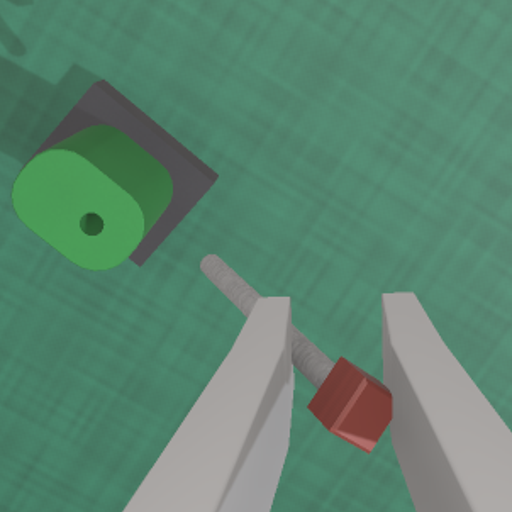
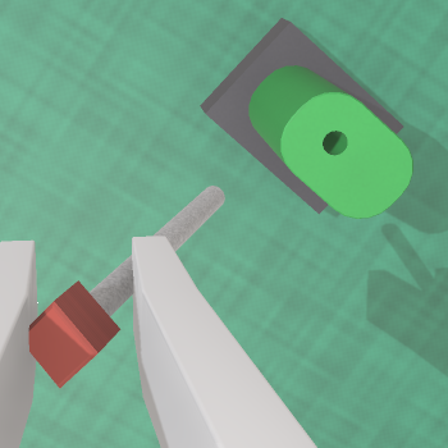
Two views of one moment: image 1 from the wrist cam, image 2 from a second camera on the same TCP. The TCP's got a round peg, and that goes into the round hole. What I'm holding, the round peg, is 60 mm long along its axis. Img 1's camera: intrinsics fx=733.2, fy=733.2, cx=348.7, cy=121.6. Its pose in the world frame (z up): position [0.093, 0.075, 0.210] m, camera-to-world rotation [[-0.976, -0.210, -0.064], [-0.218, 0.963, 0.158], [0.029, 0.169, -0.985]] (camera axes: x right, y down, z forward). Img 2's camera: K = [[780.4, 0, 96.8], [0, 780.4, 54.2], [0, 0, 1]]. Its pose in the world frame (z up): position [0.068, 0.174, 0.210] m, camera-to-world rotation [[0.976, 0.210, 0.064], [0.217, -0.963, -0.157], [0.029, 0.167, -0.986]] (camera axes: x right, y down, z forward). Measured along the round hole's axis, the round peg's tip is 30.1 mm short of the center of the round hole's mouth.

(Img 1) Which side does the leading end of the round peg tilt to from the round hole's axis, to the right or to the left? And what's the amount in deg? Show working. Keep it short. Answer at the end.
Leading end at (209, 263)
50 mm back along its center line: (331, 381)
If it were straight, that would be at (148, 403)
The difference has a component of 177.8 px to the right
At about 7.53 px/mm, that's 177.8 / 7.53 = 23.6 mm
Its rear end leans asin(23.6 / 50) = 28° that way, so its leading end points to the left
Answer: left, 28°
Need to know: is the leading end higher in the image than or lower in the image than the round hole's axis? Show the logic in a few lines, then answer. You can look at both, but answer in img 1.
Leading end at (209, 263), round hole at (91, 224)
Gap along the axis ≈ 30.1 mm
Pushed straight in, it lands at (230, 218)
Its miss has a component of 5.1 px toward the top of the picture
Scale that way ≈ 4.09 px/mm
Offset = 5.1 / 4.09 = 1.2 mm
Answer: higher
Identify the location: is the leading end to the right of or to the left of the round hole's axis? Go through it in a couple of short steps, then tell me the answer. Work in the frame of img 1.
Leading end at (209, 263), round hole at (91, 224)
Gap along the axis ≈ 30.1 mm
Pushed straight in, it lands at (230, 218)
Its miss has a component of 138.6 px to the right
Scale that way ≈ 4.27 px/mm
Offset = 138.6 / 4.27 = 32.5 mm
Answer: right
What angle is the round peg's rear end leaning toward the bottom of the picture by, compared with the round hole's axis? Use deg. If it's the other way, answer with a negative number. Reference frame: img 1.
+1
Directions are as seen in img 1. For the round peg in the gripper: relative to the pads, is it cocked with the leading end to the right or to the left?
left
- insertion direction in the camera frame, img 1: [-0.03, -0.17, 0.99]
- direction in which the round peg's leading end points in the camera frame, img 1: [-0.50, -0.16, 0.85]
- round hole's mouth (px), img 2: (335, 143)
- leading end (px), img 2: (214, 196)
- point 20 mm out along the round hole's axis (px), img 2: (368, 171)
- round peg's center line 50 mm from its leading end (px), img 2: (93, 310)
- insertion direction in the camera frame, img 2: [-0.03, -0.17, 0.99]
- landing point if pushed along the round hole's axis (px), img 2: (191, 149)
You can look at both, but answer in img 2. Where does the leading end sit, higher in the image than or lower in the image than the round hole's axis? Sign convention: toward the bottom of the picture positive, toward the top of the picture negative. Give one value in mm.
+1.2
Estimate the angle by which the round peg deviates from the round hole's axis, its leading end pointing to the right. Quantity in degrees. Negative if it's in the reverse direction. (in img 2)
+28
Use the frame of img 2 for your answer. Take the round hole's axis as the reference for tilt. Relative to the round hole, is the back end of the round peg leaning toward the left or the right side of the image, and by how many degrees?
Toward the left side, 28 degrees
